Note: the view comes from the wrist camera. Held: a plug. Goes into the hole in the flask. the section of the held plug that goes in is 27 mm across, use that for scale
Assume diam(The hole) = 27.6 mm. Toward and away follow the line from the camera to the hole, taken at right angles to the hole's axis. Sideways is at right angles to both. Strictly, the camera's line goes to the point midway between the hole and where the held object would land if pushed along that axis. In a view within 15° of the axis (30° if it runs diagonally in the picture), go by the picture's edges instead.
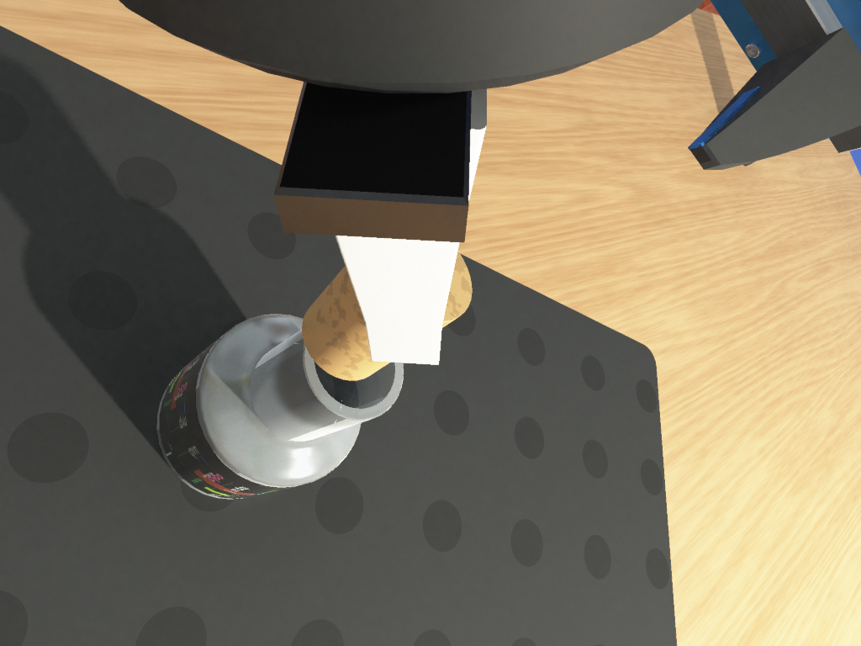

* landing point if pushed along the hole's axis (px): [327, 347]
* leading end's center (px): [343, 338]
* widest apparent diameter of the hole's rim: 92 px
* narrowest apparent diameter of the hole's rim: 77 px
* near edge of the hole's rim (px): [320, 382]
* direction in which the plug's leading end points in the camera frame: [-0.58, 0.45, 0.68]

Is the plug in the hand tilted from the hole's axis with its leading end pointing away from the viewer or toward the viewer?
toward
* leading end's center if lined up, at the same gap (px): [373, 354]

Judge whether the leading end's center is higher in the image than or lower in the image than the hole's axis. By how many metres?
higher, 0.008 m

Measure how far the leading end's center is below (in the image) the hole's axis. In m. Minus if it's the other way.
-0.008
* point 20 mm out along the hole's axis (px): [393, 344]

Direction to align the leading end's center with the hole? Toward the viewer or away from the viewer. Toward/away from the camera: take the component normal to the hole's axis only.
away

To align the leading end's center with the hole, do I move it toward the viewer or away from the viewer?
away
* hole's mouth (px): [356, 362]

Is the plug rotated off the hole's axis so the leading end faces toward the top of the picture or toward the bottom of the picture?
down

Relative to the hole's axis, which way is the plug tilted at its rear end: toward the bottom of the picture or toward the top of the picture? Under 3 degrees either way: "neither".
up
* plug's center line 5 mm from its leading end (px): [352, 330]
